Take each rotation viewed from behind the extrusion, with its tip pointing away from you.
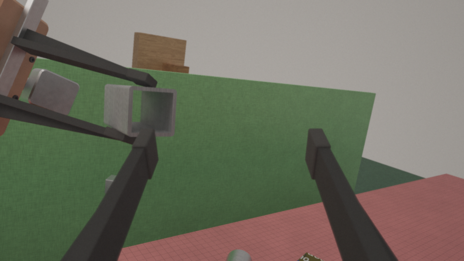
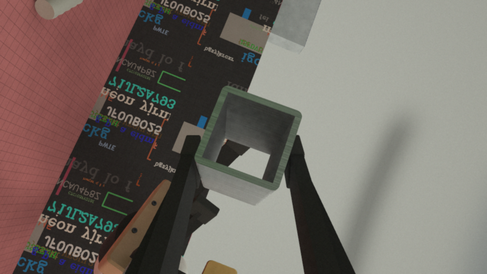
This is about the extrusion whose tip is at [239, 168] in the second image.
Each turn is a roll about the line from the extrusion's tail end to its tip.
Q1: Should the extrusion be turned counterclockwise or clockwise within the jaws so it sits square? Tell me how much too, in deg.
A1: counterclockwise, 19.6°
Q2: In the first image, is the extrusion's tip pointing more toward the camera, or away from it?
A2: toward
